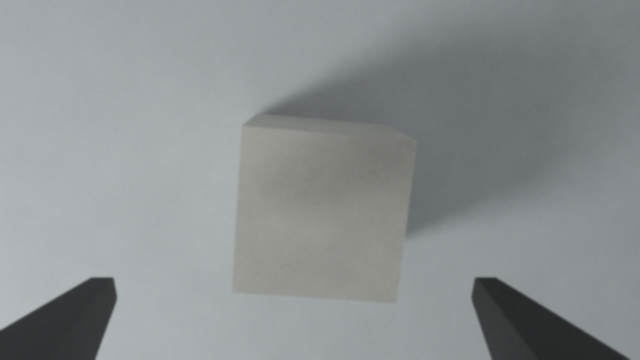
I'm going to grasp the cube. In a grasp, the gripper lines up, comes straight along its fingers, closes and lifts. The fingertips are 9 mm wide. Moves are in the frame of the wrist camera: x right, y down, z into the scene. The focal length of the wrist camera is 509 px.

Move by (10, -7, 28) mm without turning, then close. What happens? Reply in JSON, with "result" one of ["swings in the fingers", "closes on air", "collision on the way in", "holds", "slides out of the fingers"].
{"result": "closes on air"}

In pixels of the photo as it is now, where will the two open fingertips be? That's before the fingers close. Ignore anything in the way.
(175, 250) and (476, 251)

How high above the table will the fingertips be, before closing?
69 mm

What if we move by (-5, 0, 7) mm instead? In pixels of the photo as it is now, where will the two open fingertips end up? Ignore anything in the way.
(110, 282) and (452, 282)

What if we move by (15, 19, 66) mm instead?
(212, 298) and (461, 298)

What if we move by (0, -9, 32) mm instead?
(151, 242) and (446, 243)

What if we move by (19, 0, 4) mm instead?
(182, 284) and (529, 284)

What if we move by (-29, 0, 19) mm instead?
(52, 275) and (372, 275)

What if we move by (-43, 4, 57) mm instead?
(67, 268) and (330, 268)

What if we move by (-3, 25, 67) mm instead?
(171, 311) and (419, 311)
